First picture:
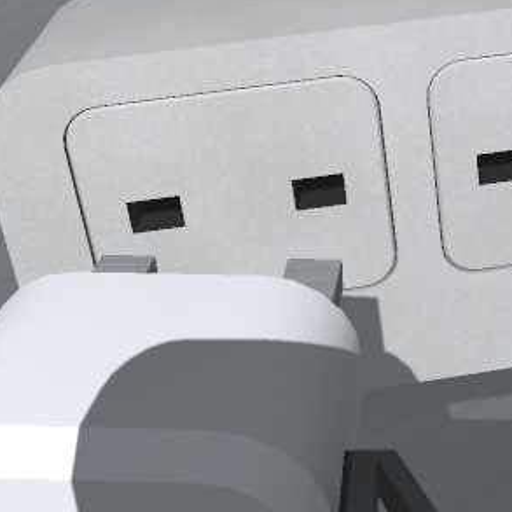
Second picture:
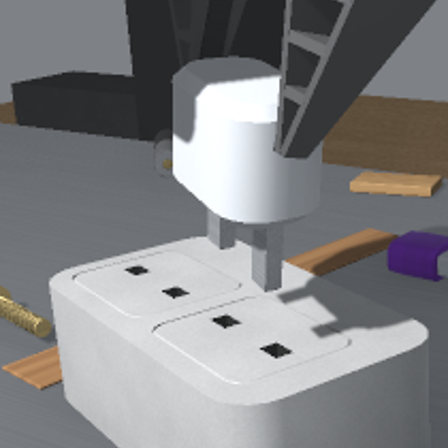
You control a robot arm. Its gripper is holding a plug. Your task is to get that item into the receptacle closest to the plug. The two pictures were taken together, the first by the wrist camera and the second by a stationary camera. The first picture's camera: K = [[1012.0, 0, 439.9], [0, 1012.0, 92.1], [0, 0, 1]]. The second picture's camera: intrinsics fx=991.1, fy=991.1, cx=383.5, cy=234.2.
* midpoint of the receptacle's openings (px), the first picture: (238,203)
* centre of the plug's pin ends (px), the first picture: (224,269)
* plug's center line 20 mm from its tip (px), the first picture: (178,379)
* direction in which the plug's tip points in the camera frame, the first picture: [0.04, -0.39, 0.92]
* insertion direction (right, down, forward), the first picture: [-0.13, -0.37, 0.92]
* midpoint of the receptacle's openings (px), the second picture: (250,335)
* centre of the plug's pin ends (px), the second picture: (243,264)
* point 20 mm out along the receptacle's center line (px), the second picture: (244,254)
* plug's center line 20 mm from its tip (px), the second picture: (245,182)
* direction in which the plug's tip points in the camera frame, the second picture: [-0.08, 0.90, 0.43]
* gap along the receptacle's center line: 18.0 mm
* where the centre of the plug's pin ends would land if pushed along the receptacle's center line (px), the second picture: (248,337)
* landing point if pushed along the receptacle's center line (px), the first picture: (233,198)
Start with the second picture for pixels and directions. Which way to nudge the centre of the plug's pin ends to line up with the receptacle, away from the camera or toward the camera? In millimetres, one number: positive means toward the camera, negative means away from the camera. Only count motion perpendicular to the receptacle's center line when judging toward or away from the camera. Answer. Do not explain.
-0.9
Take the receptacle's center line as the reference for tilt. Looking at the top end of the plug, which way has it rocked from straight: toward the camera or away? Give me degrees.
Toward the camera, 8°
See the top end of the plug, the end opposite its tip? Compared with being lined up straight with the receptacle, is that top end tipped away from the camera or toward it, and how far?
Toward the camera, 8 degrees.
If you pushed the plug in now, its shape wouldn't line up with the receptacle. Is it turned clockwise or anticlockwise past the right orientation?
It's turned clockwise past it.
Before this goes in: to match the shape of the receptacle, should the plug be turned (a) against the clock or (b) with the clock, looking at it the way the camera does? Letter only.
a
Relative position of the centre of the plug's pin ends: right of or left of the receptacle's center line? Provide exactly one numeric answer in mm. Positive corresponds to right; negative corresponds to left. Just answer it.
-0.4
